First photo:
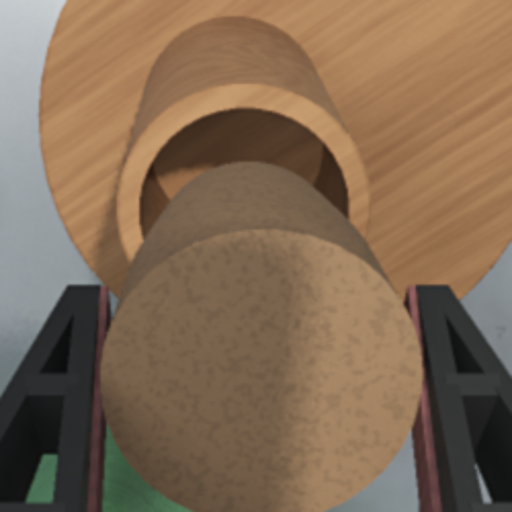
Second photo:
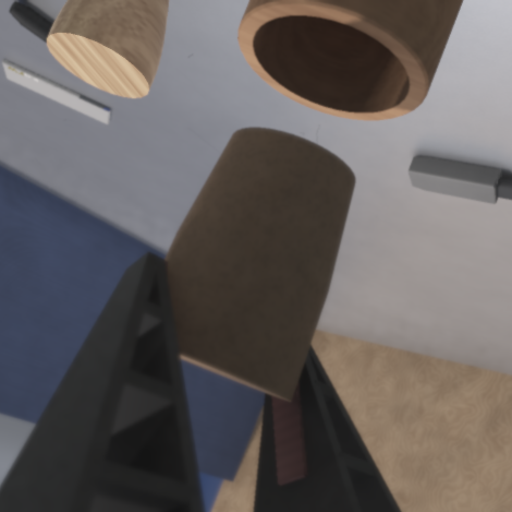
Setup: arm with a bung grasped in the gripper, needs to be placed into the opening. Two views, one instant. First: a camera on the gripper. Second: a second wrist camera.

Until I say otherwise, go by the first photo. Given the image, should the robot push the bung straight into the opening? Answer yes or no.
Yes. It's lined up and straight, so slide it straight in.
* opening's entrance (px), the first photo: x=244, y=213
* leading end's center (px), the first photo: x=247, y=253
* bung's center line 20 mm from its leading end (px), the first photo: x=253, y=312
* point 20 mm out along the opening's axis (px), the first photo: x=249, y=260
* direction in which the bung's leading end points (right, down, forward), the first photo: [0.00, -0.38, 0.92]
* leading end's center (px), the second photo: x=292, y=161
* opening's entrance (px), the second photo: x=328, y=68
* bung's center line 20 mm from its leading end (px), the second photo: x=249, y=268
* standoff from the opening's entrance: 18 mm
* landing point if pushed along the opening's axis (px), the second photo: x=329, y=69
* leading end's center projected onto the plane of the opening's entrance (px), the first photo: x=243, y=212
